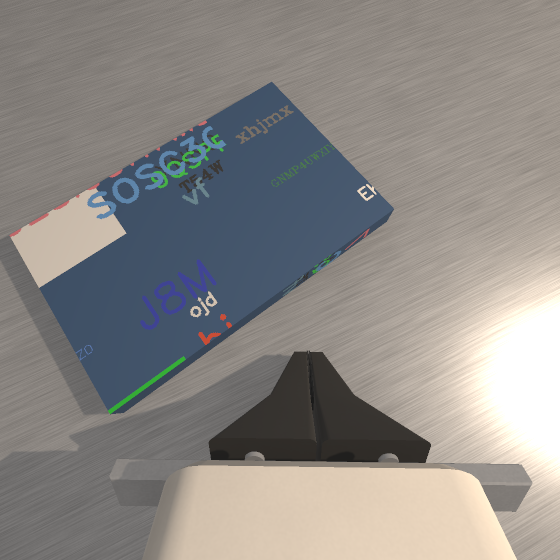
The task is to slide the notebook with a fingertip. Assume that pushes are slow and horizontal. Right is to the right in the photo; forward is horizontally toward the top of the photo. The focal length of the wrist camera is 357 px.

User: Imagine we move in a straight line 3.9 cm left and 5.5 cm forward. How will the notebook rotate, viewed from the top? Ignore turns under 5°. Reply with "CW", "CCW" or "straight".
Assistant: straight
